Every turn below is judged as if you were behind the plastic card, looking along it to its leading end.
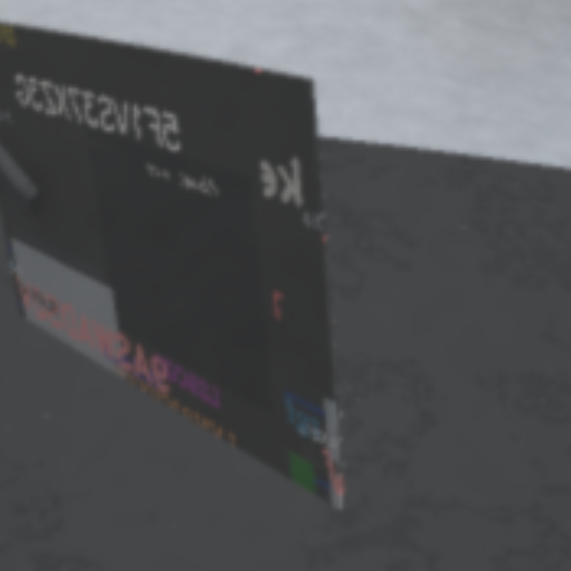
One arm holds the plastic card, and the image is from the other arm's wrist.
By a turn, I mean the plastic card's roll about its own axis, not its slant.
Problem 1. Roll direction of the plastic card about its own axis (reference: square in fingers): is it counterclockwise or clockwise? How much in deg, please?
Counterclockwise, 2°
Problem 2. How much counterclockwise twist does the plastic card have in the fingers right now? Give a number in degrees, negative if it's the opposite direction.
2
